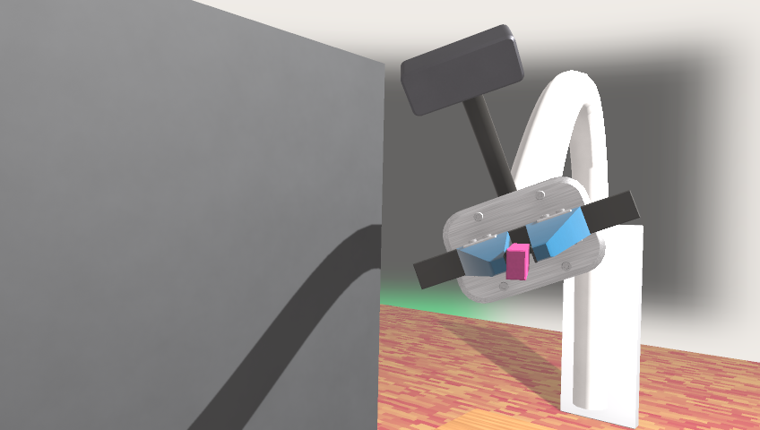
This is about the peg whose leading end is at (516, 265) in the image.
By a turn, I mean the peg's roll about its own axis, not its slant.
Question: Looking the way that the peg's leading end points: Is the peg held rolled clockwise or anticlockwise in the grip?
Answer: anticlockwise
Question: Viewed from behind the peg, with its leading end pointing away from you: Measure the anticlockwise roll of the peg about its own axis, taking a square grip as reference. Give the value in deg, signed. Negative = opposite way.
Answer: 21
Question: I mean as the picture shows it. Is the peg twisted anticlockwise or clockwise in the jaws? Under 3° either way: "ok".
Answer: clockwise
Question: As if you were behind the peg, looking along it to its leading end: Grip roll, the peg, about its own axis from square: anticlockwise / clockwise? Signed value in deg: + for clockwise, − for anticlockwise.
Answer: -21
